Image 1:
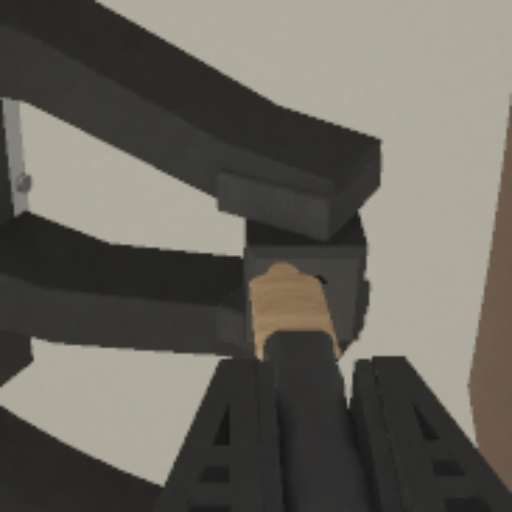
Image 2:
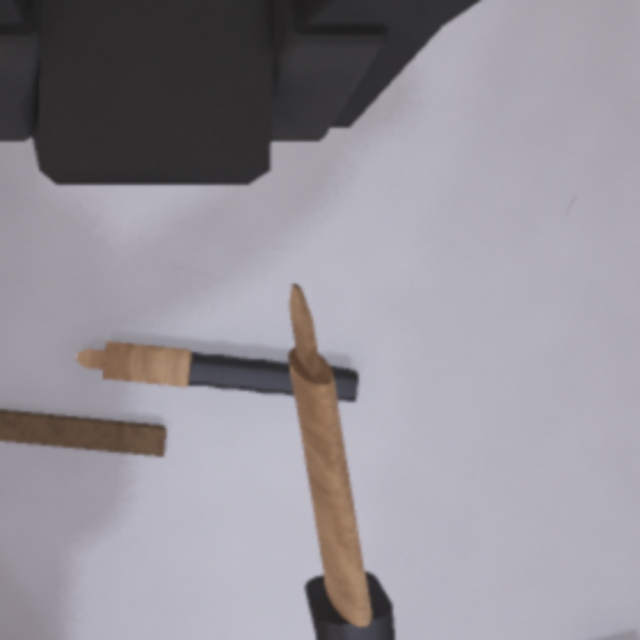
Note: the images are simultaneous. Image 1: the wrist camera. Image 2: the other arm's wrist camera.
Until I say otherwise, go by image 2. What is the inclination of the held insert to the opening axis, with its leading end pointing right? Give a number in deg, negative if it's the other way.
-10
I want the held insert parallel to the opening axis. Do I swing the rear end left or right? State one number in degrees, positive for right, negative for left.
-10
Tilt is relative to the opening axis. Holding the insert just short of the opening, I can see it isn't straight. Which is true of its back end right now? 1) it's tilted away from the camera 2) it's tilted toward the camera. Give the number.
1
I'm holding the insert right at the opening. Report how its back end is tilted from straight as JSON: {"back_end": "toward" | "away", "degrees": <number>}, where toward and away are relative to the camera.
{"back_end": "away", "degrees": 3}
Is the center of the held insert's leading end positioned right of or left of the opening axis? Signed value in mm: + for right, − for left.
10
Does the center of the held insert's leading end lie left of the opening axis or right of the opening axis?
right
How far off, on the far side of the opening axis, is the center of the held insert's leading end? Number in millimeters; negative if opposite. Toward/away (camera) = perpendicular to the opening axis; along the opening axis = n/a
-3
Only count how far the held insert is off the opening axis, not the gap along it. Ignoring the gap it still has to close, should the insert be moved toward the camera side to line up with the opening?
No
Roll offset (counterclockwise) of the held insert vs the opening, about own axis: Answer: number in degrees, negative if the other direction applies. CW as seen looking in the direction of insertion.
0
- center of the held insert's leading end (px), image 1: (281, 264)
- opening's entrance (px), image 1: (309, 279)
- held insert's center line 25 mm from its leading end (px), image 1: (296, 343)
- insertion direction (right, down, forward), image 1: [0.00, -0.45, 0.90]
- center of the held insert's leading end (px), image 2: (297, 286)
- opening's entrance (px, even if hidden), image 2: (185, 166)
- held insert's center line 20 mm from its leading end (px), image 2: (333, 510)
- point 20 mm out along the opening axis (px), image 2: (181, 388)
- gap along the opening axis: 9 mm
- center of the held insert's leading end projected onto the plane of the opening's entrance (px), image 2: (300, 177)
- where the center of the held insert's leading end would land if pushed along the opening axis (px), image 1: (277, 231)
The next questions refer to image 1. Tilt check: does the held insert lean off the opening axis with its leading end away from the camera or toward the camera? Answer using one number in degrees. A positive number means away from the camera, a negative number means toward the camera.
10
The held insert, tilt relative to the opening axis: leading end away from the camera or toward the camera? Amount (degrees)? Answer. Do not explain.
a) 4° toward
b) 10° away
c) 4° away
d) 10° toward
b
